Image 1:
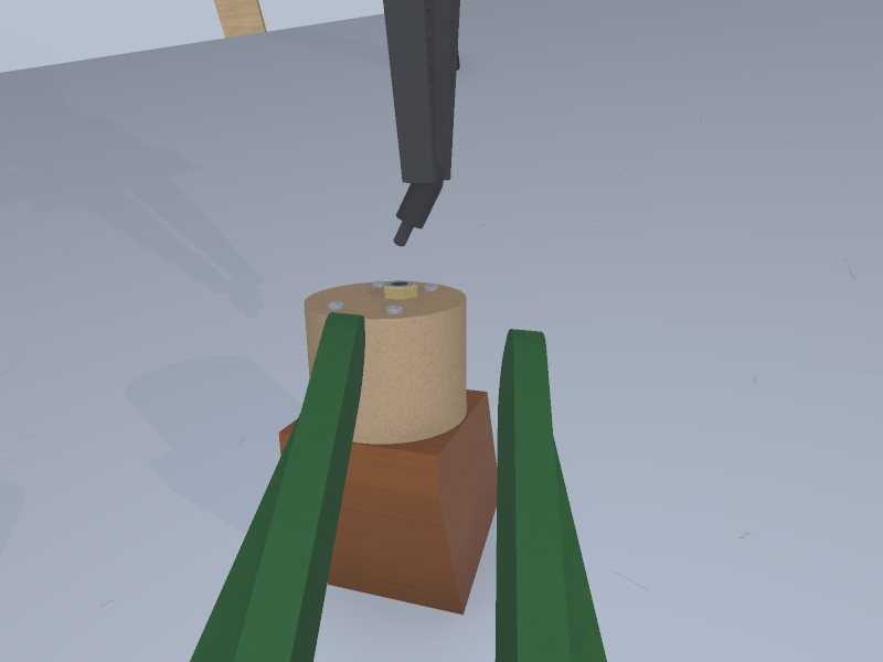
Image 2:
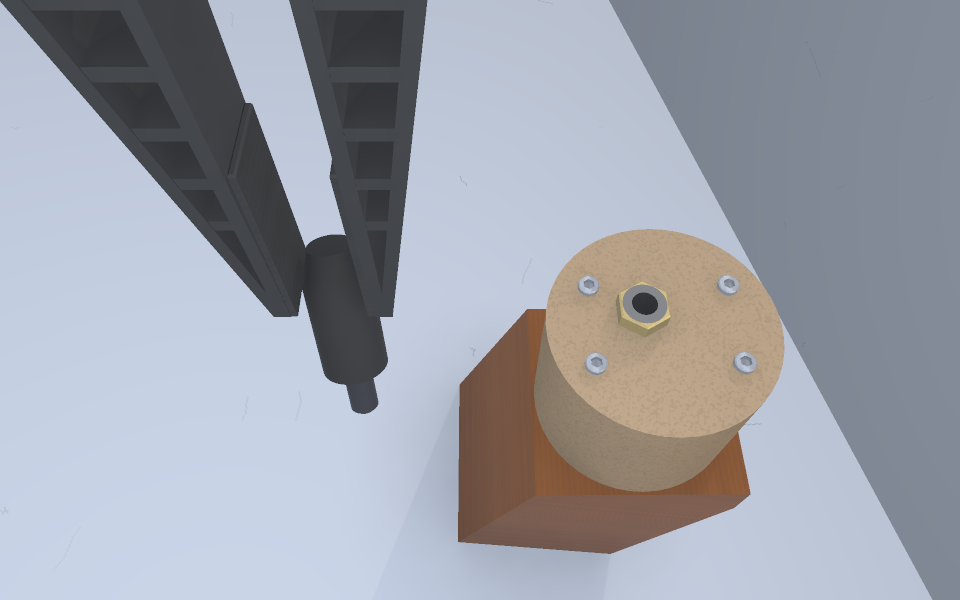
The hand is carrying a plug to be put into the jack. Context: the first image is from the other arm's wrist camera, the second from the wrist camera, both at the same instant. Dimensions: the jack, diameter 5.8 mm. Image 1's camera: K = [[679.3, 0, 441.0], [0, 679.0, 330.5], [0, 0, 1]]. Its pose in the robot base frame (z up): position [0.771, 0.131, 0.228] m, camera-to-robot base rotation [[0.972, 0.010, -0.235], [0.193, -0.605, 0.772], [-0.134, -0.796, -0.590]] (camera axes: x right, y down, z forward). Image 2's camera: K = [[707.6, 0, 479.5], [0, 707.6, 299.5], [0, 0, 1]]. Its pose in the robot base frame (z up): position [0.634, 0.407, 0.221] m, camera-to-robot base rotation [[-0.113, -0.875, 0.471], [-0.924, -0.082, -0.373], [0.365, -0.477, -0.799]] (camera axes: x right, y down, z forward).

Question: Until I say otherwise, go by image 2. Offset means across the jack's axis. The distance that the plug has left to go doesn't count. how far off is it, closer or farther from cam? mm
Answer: closer, 32.0 mm
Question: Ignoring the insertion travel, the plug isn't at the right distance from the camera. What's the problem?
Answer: It's too close to the camera.
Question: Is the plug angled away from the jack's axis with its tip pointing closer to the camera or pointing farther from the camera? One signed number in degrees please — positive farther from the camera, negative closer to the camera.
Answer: -26.4
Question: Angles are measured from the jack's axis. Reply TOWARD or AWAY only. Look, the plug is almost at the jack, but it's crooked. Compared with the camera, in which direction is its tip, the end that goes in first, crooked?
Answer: TOWARD
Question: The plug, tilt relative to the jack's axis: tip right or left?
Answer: right
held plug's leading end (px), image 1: x=398, y=244
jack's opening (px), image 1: x=399, y=283
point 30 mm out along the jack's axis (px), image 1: x=396, y=192
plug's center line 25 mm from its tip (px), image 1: x=423, y=191
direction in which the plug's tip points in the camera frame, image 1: [-0.44, 0.84, 0.32]
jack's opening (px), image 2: x=644, y=303
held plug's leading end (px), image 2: x=365, y=407
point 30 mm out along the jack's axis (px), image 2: x=677, y=222
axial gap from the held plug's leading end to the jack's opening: 3.0 mm
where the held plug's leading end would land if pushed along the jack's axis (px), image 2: x=367, y=413
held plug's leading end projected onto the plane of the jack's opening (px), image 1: x=398, y=251
